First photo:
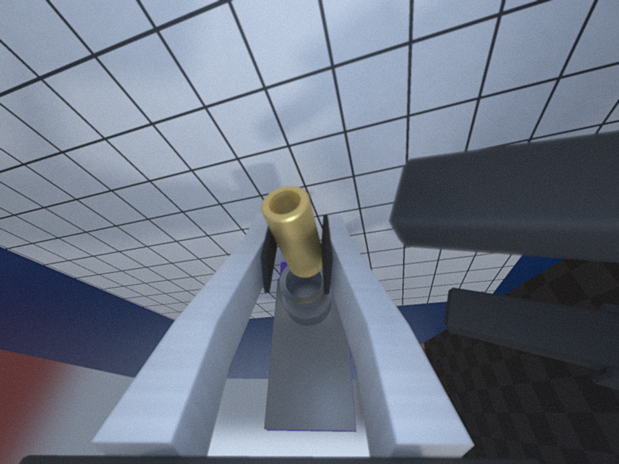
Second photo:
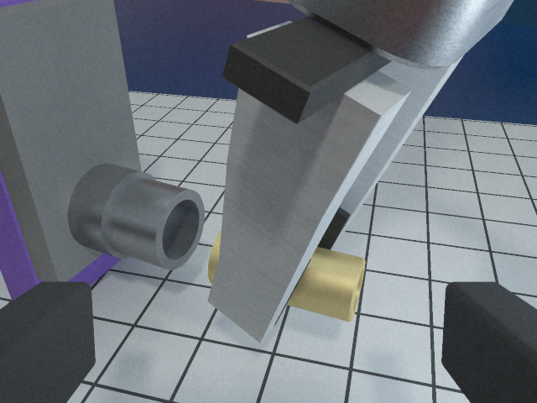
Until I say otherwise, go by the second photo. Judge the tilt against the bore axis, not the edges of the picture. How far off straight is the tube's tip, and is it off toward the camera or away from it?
5.4°, toward the camera
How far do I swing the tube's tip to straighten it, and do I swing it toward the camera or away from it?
5.4°, away from the camera
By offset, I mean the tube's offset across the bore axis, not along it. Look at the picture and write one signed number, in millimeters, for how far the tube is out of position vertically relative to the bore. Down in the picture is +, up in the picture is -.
+4 mm
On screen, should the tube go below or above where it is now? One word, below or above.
above
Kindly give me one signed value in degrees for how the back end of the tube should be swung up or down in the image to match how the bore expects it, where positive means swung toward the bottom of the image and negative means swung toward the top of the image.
+2.9°
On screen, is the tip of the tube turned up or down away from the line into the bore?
down
